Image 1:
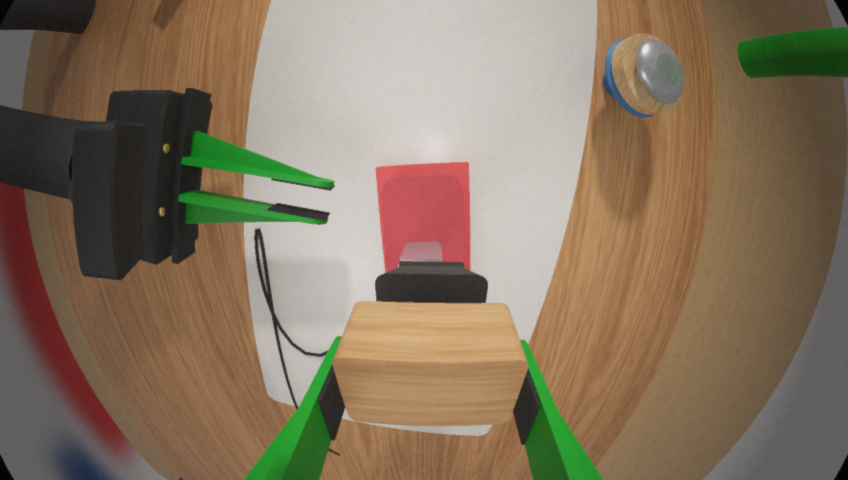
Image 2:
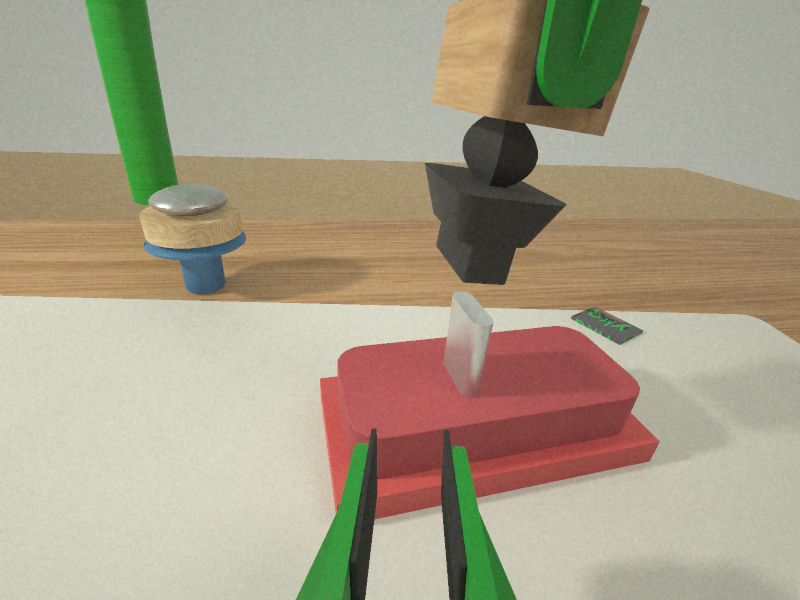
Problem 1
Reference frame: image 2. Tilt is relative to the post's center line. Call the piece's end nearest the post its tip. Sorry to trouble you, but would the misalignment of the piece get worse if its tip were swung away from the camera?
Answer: No

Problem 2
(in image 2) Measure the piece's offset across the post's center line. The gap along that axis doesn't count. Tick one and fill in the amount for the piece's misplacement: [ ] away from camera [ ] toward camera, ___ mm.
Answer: Away from camera, 4.7 mm

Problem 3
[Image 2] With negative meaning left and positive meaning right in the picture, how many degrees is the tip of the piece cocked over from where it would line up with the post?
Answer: -5.3°

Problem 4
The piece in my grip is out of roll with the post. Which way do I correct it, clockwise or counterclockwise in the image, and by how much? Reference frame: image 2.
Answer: Counterclockwise, by 3.5°.

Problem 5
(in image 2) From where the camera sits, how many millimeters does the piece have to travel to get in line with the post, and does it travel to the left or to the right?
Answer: 3.5 mm, to the right

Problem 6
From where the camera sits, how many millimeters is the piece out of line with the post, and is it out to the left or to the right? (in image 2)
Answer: 3.5 mm, to the left
